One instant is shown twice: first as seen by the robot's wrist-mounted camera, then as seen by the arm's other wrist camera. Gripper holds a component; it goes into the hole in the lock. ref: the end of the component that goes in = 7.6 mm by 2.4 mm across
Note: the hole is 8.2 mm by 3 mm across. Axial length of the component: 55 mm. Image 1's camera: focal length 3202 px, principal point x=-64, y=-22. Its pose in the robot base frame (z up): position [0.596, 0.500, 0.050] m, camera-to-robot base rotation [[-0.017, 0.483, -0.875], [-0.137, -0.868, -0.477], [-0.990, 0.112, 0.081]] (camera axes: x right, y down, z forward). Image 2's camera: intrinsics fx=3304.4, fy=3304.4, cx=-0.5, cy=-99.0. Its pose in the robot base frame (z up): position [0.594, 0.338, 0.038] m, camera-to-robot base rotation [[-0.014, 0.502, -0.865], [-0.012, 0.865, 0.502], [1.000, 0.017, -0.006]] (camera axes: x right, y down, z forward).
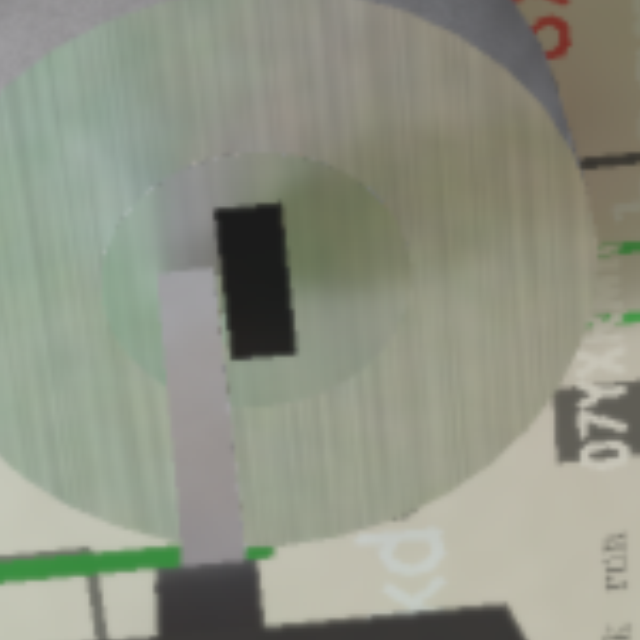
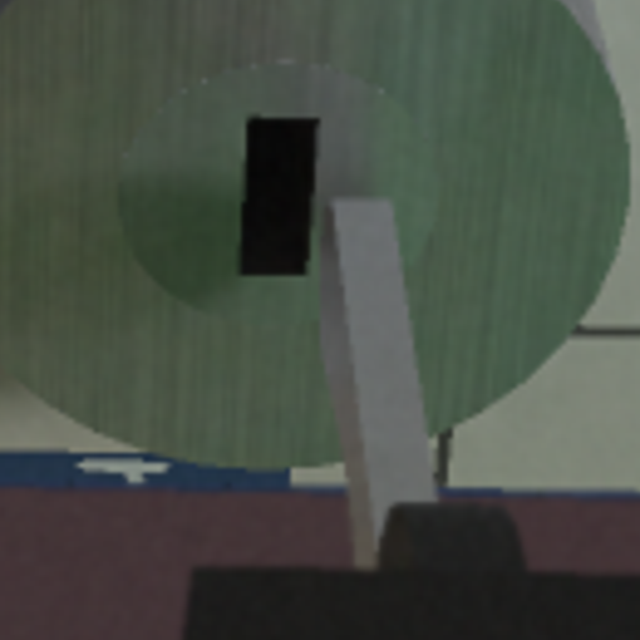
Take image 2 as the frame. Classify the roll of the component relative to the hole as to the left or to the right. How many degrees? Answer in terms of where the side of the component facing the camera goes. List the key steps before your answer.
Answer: Across its tip, its midline runs from x=321, y=232 to x=378, y=233
Matched to the hole, that would run from x=321, y=232 to x=378, y=233
So it's rolled about 0°
So: 0°
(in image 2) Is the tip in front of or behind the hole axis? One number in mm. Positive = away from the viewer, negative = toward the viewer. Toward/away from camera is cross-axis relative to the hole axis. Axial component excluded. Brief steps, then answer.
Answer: Image 2: tip at x=349, y=232, hole at x=278, y=196
Image 1: tip at x=189, y=301, hole at x=256, y=282
Let g be the gap along the axis, d the offset away from image 2's camera, and s the offset to the right in image 2
s ≈ 2.8 mm
In image 2 it looks 1.8 mm out along the axis: 0.58 g + 0.81 d - 0.01 s = 1.8
In image 1 it looks 0.5 mm out along the axis: 0.57 g - 0.81 d + 0.12 s = 0.5
Solving: g = 1.7 mm, d = 1.0 mm
So: +1.0
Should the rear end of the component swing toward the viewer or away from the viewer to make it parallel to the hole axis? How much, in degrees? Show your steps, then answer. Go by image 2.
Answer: If it were straight, the component would be seen about 36° from end-on
It's seen about 36° from end-on
Its rear end leans 36 - 36 = 0°
So: 0°
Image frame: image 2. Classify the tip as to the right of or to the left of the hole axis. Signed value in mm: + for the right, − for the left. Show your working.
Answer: Tip at x=349, y=232, hole at x=278, y=196
Gap along the axis ≈ 1.7 mm
Pushed straight in, it lands at x=346, y=208
Its miss has a component of 66.8 px to the right
Scale that way ≈ 23.66 px/mm
Offset = 66.8 / 23.66 = 2.8 mm
So: +2.8
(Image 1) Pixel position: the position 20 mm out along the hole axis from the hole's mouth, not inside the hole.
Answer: x=292, y=575
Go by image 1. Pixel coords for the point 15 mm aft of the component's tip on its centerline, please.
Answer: x=210, y=521
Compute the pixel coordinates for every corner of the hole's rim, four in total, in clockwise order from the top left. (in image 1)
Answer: x=213, y=208, x=282, y=201, x=297, y=353, x=230, y=360
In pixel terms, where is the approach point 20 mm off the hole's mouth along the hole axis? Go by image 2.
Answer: x=309, y=509
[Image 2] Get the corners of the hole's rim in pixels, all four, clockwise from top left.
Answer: x=247, y=116, x=319, y=117, x=307, y=275, x=238, y=274
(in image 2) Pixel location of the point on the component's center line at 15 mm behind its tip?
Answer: x=380, y=461
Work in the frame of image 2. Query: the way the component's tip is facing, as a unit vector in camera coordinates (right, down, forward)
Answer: [0.01, -0.49, 0.87]
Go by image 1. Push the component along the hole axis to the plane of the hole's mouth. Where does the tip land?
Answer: x=187, y=278
